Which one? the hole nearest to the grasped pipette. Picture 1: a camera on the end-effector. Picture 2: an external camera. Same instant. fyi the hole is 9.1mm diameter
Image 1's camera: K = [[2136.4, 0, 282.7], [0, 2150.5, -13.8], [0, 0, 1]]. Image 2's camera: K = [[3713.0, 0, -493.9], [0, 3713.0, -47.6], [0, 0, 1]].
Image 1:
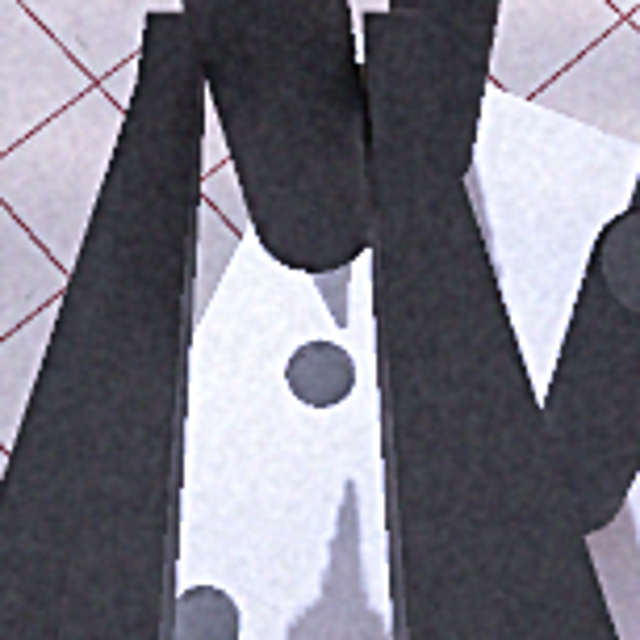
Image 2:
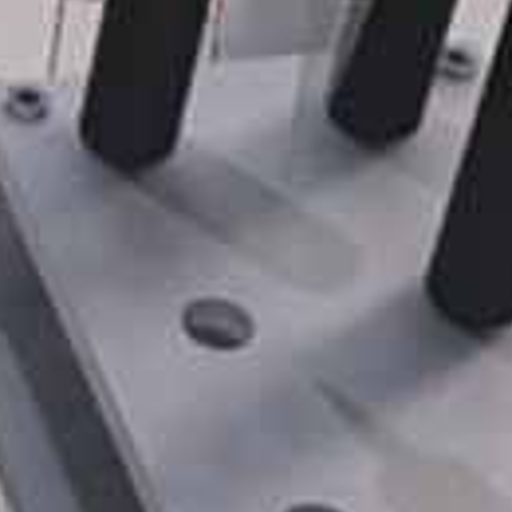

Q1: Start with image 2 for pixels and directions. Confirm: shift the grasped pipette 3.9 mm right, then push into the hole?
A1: Not yet. That move goes the wrong way. Swing the grasped pipette's rear end 7° farther from the camera, pivoting on its lower end. Move the grasped pipette 3.9 mm left. Then push it straight in.
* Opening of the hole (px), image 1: [320, 373]
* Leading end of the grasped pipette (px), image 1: [342, 323]
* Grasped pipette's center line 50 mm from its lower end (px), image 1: [306, 171]
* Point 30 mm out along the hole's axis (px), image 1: [324, 284]
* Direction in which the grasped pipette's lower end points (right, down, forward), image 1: [0.09, 0.43, 0.90]
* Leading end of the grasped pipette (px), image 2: [289, 179]
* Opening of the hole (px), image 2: [217, 324]
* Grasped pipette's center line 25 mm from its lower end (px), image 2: [329, 38]
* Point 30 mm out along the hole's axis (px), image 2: [263, 146]
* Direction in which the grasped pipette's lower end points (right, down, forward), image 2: [-0.03, 0.69, 0.72]
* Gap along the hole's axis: 26.1 mm
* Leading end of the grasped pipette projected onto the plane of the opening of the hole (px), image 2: [247, 333]
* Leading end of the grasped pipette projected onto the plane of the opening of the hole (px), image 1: [337, 398]
